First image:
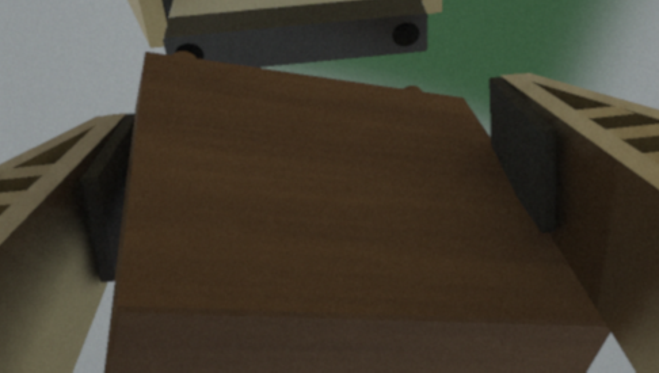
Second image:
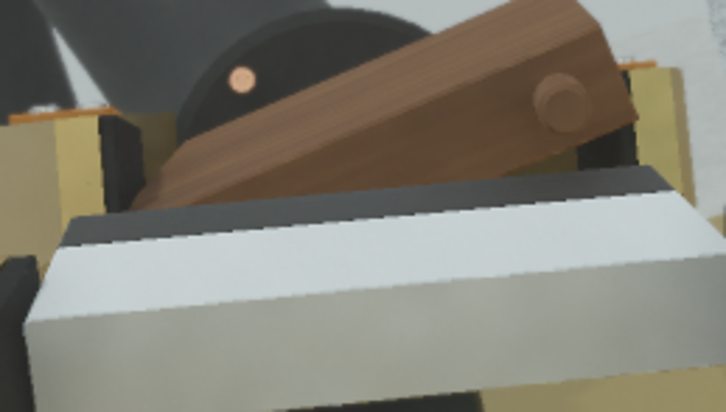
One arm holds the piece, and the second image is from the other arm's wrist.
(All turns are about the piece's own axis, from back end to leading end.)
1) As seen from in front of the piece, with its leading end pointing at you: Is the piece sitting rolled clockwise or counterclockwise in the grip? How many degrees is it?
counterclockwise, 20°
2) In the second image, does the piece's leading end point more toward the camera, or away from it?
toward
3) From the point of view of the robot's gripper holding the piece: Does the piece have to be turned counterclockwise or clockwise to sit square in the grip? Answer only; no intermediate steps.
counterclockwise
